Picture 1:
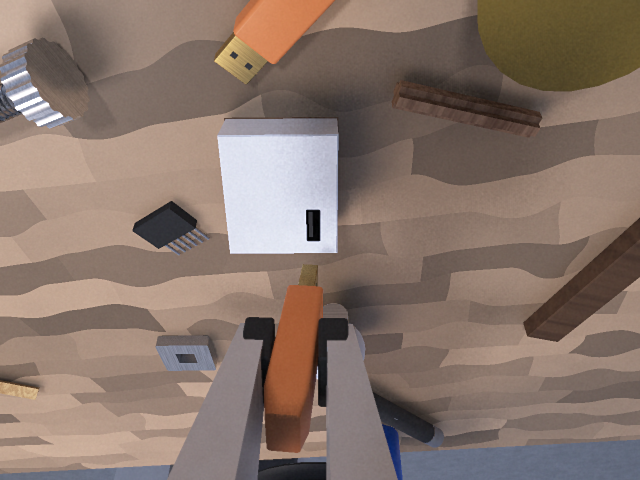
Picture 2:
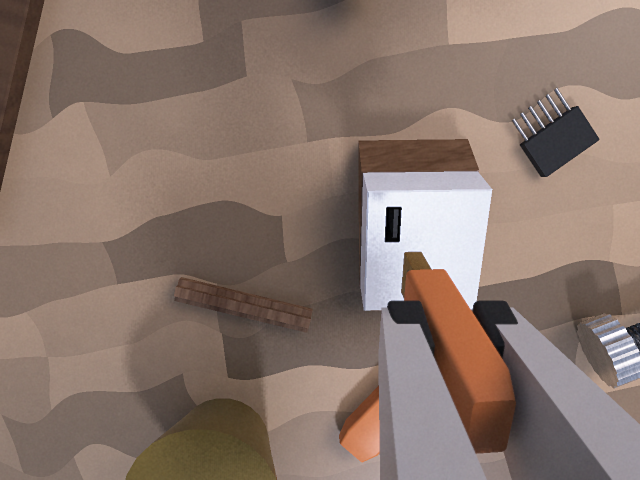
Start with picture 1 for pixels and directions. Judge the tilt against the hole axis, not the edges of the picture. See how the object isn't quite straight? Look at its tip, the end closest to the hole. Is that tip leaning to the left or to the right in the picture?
Right
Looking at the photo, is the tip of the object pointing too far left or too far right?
It's pointing too far right.
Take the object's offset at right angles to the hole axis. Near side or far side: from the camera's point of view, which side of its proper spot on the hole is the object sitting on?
Far side
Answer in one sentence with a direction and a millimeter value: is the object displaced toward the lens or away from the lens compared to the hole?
It is displaced 1 mm away from the lens.
